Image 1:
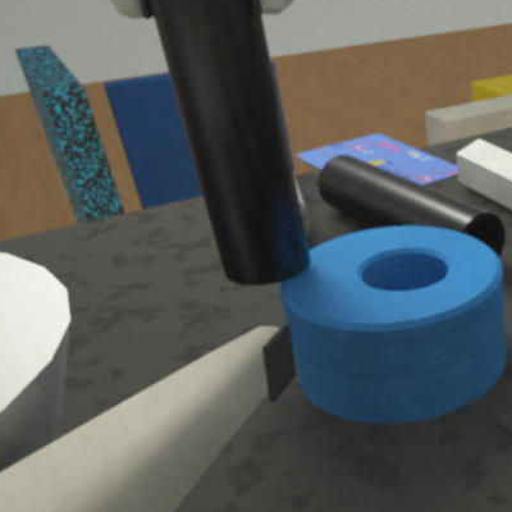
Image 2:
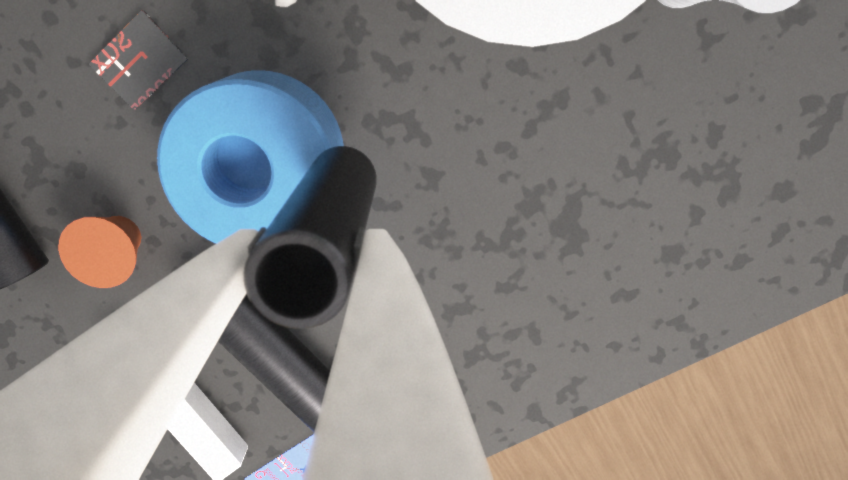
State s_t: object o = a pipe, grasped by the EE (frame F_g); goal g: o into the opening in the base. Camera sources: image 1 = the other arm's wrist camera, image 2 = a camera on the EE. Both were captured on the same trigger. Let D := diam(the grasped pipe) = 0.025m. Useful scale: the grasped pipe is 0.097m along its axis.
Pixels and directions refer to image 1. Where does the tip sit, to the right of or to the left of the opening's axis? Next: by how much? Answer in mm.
39 mm left

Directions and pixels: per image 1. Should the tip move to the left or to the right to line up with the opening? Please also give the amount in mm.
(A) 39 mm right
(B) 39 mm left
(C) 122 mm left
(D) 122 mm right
A

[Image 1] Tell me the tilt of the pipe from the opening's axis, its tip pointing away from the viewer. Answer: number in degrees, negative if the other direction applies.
0.7

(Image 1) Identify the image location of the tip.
[268, 265]

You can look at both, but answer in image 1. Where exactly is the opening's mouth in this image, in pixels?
[405, 268]

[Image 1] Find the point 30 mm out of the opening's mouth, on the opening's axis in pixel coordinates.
[393, 173]

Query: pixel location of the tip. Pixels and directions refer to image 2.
[343, 179]

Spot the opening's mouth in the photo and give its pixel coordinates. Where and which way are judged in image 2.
[235, 171]

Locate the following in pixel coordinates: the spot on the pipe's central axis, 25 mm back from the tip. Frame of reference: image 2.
[334, 197]

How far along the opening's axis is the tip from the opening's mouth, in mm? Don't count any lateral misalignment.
2 mm

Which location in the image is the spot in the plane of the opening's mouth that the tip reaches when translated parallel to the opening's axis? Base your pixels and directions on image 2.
[344, 177]

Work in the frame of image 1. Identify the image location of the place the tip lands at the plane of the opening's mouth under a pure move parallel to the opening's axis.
[269, 272]

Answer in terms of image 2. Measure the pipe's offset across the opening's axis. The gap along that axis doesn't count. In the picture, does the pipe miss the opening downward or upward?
It misses downward in the picture.

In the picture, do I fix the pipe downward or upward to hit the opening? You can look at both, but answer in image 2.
Fix it upward in the picture.

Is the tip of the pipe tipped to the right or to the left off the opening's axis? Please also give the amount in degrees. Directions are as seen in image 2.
0.3° left
